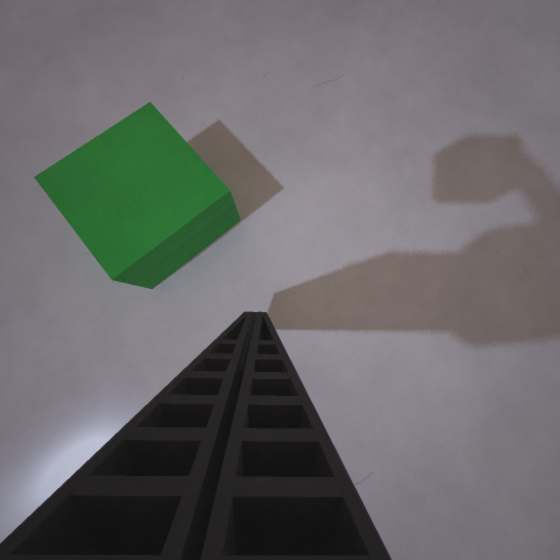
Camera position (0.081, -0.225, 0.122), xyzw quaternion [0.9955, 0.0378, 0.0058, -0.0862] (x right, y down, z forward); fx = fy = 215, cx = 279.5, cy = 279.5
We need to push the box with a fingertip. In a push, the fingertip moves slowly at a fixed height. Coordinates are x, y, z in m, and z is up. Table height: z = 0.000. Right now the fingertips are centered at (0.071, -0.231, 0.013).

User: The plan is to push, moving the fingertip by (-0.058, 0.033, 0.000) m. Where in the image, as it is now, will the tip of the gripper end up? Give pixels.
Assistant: (150, 253)

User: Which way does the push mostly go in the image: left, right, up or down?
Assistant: left

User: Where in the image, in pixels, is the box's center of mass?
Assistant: (151, 201)

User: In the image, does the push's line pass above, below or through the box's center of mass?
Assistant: Below it

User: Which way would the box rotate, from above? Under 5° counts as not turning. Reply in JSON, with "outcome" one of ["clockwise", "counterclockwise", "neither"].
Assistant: {"outcome": "clockwise"}

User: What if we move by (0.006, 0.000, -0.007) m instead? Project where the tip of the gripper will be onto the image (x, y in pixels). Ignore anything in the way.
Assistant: (267, 327)

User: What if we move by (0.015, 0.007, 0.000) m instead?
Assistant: (286, 315)

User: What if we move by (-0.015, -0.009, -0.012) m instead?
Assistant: (228, 341)
